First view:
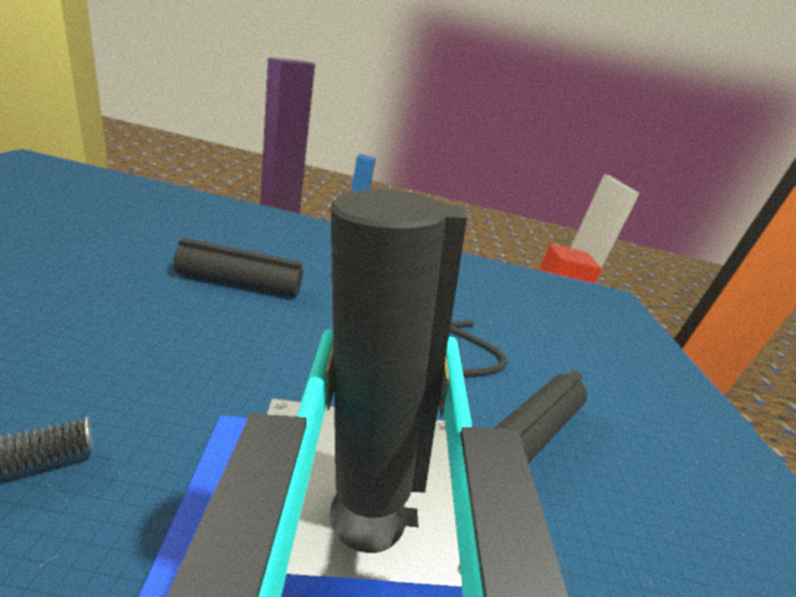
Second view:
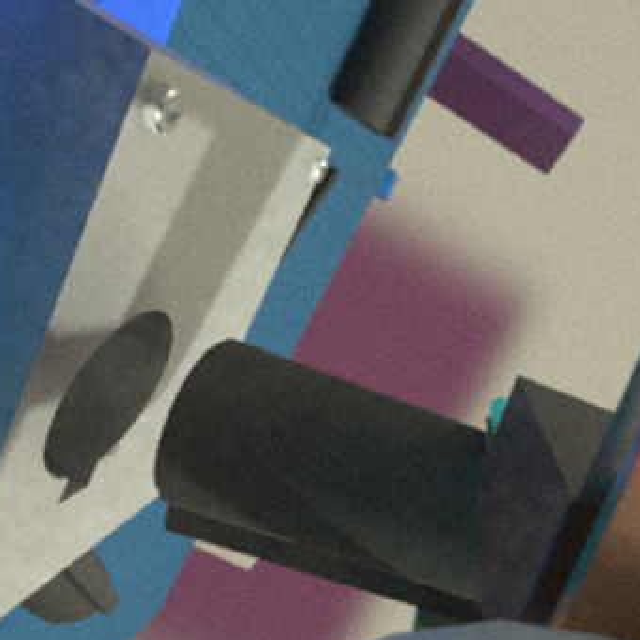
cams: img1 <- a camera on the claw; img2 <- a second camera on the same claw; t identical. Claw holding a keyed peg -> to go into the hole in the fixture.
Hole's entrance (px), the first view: x=368, y=513
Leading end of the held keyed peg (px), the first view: x=374, y=482
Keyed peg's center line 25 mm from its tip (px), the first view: x=376, y=441
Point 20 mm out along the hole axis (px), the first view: x=377, y=483
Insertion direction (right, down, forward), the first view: [-0.21, 0.85, 0.48]
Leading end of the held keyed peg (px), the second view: x=198, y=418
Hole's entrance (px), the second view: x=115, y=394
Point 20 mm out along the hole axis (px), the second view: x=227, y=449
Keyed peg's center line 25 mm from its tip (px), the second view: x=331, y=464
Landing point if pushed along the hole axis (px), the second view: x=133, y=386
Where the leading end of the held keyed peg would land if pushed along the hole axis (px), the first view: x=369, y=500

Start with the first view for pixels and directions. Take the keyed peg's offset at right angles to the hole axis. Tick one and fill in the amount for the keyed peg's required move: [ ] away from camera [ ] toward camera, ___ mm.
Toward camera, 5.7 mm

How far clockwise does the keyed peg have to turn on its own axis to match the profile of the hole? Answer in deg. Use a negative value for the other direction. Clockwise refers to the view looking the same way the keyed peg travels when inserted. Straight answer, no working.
-3

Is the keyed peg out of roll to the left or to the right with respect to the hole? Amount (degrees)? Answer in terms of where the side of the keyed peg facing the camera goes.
3° left

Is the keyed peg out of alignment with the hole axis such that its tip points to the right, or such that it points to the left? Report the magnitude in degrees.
8° right

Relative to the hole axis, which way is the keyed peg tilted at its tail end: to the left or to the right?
Left

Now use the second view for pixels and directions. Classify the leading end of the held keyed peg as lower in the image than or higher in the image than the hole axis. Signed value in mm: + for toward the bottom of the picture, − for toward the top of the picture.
-2.6

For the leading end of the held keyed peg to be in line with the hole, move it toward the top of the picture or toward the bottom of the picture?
Down
